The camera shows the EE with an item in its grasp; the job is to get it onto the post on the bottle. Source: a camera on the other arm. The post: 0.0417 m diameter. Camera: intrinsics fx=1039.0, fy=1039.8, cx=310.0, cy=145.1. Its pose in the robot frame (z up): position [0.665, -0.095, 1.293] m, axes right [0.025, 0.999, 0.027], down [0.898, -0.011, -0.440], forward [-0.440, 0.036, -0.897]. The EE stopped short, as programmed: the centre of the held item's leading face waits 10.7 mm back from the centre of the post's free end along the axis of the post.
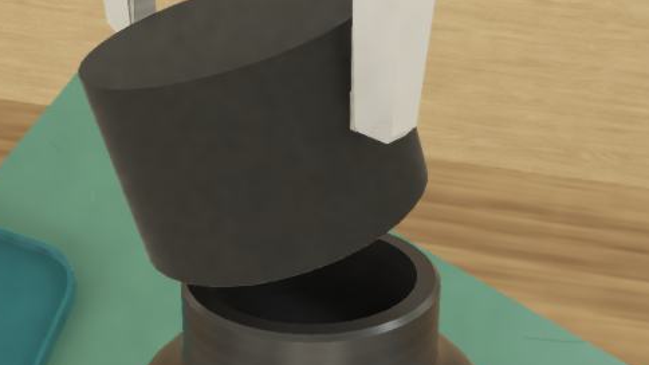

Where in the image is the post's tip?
(310, 271)

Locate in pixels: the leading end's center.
(286, 205)

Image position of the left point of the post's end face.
(186, 271)

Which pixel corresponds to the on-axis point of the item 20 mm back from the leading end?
(249, 91)

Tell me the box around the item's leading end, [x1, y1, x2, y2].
[148, 139, 428, 288]

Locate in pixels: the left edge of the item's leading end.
(149, 240)

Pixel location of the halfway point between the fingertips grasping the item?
(243, 78)

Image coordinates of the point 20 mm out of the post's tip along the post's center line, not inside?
(311, 154)

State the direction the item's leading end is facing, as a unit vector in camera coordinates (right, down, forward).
[0.27, 0.88, 0.38]

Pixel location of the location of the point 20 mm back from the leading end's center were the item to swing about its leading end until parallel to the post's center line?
(285, 84)

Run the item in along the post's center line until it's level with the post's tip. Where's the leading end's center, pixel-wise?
(286, 266)

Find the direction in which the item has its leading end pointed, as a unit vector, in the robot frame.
[0.63, 0.27, -0.72]

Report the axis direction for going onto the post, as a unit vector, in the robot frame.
[0.70, 0.00, -0.72]

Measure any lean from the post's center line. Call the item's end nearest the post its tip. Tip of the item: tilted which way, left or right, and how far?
16° to the right

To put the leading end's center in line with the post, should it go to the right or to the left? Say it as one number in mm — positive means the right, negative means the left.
+3.9

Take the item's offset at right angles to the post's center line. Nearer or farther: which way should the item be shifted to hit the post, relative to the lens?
Nearer

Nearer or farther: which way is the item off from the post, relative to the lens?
Farther

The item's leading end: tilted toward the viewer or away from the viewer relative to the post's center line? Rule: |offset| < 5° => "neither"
neither

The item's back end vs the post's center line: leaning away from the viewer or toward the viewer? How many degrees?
3° toward
